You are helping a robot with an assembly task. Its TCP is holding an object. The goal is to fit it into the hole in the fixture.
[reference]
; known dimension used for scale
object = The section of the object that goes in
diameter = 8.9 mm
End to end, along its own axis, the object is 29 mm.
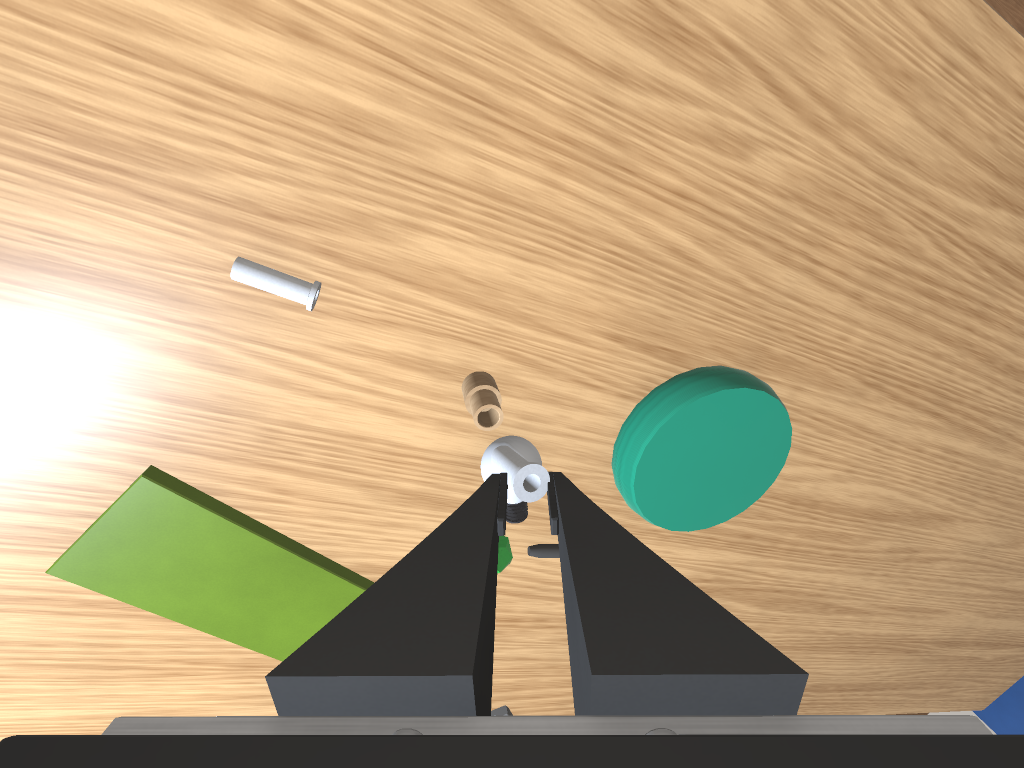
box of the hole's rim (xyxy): [477, 408, 499, 427]
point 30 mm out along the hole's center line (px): (501, 459)

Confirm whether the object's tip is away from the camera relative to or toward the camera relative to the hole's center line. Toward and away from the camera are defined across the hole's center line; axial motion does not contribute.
away
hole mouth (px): (488, 417)
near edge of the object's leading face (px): (498, 446)
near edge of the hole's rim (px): (485, 409)
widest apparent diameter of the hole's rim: 22 px
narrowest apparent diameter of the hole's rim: 18 px
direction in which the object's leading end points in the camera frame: [-0.33, -0.11, 0.94]
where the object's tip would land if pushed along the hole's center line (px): (490, 419)
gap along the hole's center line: 2.76 cm

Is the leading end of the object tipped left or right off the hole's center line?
left

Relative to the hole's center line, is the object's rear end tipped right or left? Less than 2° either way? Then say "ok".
right
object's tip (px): (502, 457)

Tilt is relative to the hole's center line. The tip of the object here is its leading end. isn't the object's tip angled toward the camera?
no

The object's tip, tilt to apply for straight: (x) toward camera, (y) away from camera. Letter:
x
